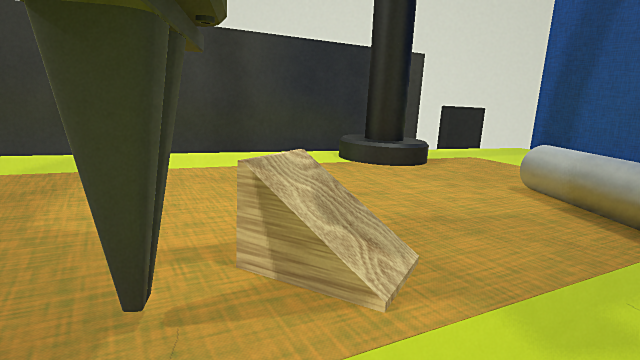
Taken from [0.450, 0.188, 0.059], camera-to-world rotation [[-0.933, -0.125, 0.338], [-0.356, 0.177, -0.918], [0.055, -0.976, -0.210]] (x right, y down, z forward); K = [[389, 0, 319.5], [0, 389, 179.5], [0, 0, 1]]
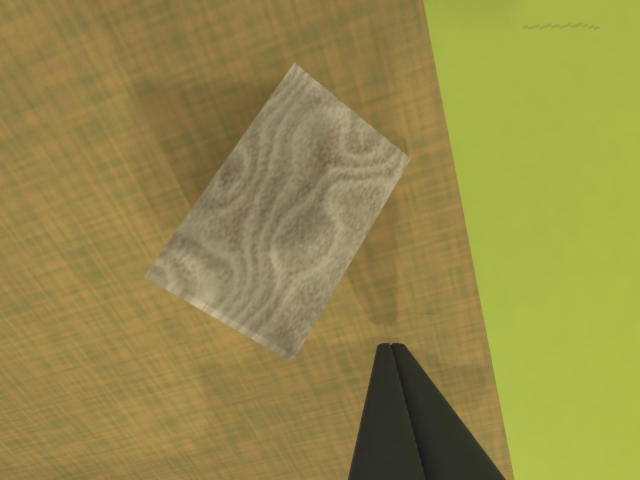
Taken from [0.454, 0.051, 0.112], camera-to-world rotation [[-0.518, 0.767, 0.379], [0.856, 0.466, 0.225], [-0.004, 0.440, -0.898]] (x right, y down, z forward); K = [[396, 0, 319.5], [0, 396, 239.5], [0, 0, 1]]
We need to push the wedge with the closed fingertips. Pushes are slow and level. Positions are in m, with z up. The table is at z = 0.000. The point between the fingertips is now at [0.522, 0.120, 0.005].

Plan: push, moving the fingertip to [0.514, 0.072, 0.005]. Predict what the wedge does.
It slides, and turns clockwise by about 25° (seen from above).

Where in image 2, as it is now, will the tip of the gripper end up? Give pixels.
[279, 269]

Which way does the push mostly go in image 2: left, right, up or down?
left

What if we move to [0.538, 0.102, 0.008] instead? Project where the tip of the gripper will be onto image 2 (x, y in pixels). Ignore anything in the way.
[321, 363]
